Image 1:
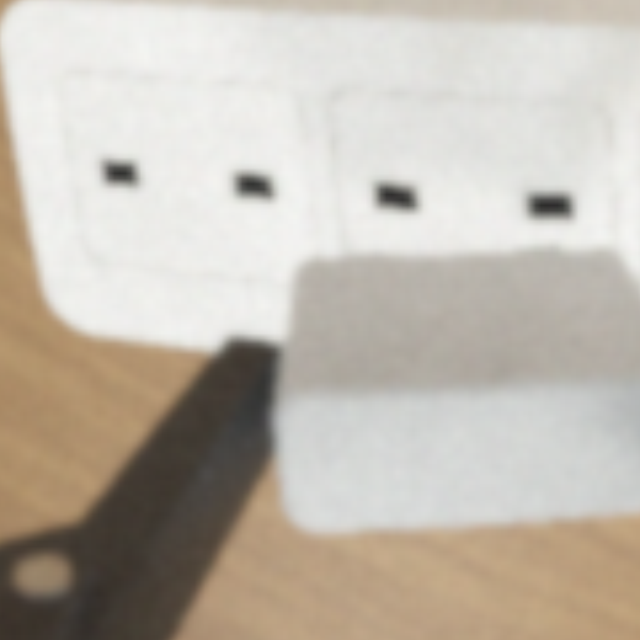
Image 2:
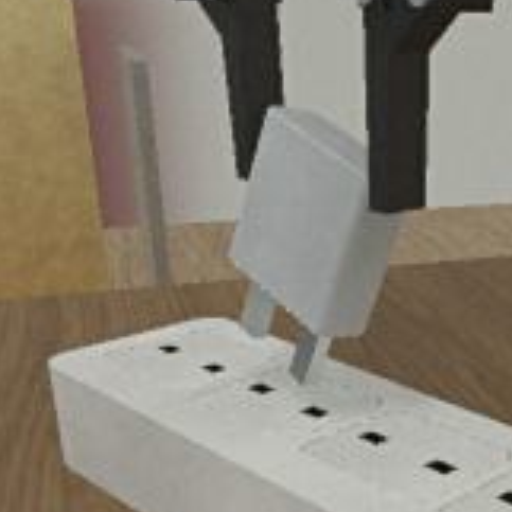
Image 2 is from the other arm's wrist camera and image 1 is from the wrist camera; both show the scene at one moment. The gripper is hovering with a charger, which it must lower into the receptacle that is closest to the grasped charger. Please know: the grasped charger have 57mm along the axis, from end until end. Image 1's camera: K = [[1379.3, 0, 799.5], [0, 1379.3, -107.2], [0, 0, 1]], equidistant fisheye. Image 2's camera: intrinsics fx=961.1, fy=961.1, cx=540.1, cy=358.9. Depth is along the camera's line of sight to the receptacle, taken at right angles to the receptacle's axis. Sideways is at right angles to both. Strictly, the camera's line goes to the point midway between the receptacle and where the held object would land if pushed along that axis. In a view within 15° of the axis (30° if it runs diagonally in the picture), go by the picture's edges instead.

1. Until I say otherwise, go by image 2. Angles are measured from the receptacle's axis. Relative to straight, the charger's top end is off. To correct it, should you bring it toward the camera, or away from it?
away

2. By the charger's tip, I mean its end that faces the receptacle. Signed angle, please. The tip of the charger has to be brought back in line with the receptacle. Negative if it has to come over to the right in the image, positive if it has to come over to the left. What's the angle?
-18°

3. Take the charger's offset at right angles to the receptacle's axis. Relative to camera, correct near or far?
Far

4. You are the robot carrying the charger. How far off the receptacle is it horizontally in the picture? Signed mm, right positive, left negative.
-2.0 mm
